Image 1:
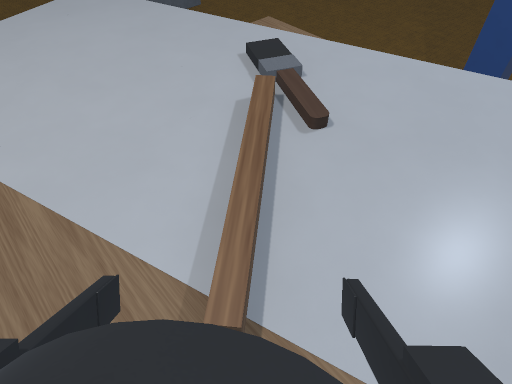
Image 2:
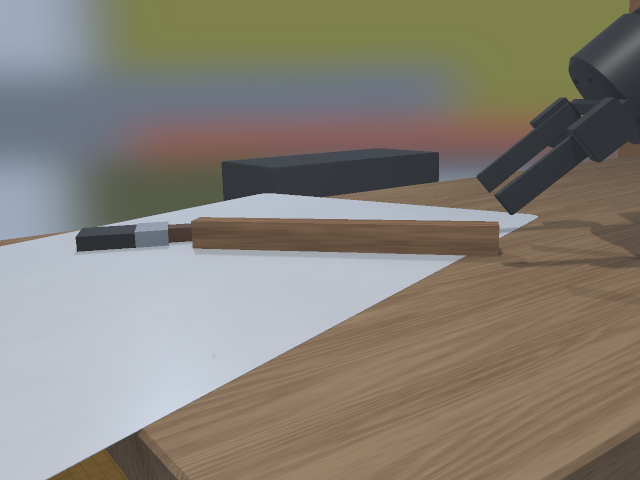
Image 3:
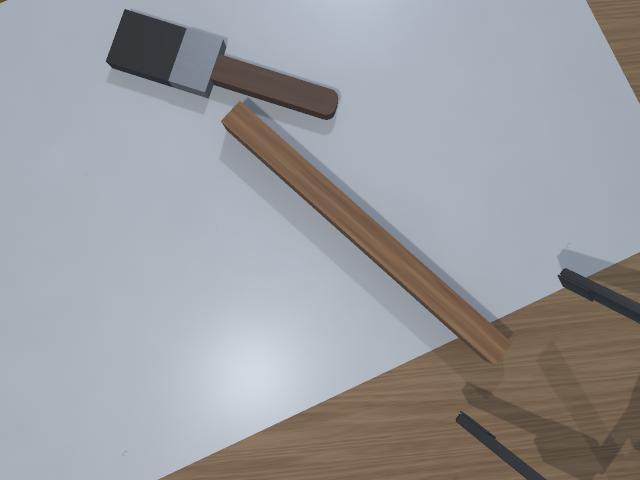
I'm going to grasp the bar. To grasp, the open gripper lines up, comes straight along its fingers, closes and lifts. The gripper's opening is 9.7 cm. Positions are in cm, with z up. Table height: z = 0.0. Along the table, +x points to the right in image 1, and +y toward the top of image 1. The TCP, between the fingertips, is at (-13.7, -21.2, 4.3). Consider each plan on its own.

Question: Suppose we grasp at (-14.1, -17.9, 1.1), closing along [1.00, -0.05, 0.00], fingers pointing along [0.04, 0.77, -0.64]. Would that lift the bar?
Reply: Yes.

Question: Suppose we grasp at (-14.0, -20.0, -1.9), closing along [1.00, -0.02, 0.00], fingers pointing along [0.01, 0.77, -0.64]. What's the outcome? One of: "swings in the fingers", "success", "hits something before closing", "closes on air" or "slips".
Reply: hits something before closing

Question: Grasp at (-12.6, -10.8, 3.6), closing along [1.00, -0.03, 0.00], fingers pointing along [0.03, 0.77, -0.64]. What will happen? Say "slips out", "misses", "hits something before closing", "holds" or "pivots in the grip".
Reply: misses

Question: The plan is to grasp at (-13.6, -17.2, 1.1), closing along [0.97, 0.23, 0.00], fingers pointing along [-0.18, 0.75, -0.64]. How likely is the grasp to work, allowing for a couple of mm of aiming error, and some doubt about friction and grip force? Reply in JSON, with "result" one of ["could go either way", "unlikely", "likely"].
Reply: {"result": "likely"}

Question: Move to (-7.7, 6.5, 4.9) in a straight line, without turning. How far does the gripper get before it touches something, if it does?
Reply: All the way

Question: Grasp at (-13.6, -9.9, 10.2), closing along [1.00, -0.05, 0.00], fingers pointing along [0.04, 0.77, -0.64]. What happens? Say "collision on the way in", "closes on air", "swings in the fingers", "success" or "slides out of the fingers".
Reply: closes on air

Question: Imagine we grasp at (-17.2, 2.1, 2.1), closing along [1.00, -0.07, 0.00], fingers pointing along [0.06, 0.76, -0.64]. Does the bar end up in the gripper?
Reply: No

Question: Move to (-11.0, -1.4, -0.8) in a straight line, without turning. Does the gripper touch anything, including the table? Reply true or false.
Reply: true

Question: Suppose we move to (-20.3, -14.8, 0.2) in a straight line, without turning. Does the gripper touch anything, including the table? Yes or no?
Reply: Yes
